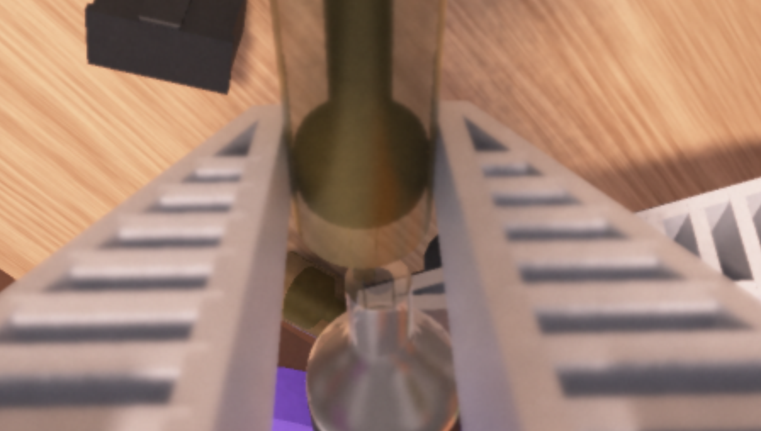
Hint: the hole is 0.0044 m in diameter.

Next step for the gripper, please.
Shift the grasped part 1.9 mm right and 1.4 mm closer to the camera. Then slide it straight in.
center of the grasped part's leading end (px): x=363, y=272
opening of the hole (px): x=378, y=281
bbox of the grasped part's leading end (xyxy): [352, 262, 375, 282]
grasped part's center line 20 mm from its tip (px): x=362, y=185
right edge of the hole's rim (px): x=394, y=280
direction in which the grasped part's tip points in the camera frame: [0.01, 0.63, 0.78]
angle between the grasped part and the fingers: 64 degrees
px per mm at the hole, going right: 7.4
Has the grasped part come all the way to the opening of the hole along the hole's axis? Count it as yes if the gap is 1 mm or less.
yes
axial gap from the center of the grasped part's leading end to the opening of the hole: 0.2 mm
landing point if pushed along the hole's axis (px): x=363, y=273
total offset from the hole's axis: 2.3 mm
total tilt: 2 degrees
